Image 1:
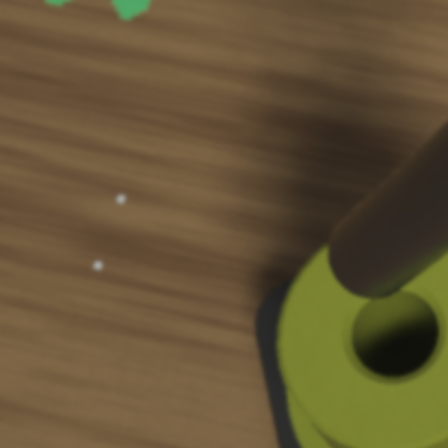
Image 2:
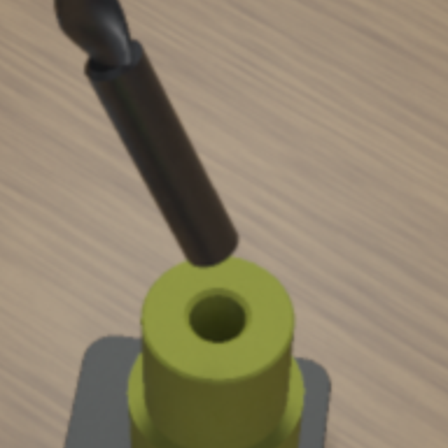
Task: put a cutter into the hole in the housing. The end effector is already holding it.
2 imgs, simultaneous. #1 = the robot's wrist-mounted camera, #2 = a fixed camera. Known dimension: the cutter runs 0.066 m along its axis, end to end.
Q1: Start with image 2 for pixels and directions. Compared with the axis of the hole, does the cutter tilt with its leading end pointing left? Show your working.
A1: Leading end at (214, 250)
30 mm back along its center line: (109, 51)
If it were straight, that would be at (217, 73)
The difference has a component of 110.6 px left
At about 10.08 px/mm, that's 110.6 / 10.08 = 11.0 mm
Its rear end leans asin(11.0 / 30) = 22° that way, so its leading end points right
So: no

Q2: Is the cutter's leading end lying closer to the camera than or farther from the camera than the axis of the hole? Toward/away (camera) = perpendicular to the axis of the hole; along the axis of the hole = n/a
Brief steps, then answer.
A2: Image 2: leading end at (214, 250), hole at (217, 316)
Image 1: leading end at (369, 256), hole at (394, 331)
Let g be the gap along the axis, d the offset away from image 2's camera, and s the offset to the right in image 2
s ≈ -0.6 mm
In image 2 it looks 7.4 mm out along the axis: 0.55 g + 0.84 d = 7.4
In image 1 it looks 5.6 mm out along the axis: 0.25 g - 0.96 d + 0.1 s = 5.6
Solving: g = 16.1 mm, d = -1.7 mm
So: closer

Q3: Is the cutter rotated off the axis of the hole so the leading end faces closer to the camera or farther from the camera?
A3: closer

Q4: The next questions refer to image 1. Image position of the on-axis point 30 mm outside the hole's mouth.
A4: (341, 225)

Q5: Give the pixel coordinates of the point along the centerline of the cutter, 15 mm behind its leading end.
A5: (434, 201)

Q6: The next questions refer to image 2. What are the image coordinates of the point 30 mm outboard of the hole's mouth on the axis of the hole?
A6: (221, 161)

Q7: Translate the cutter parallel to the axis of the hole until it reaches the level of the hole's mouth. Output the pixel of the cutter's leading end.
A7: (212, 327)

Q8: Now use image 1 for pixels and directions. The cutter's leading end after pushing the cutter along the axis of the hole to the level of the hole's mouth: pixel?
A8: (394, 309)
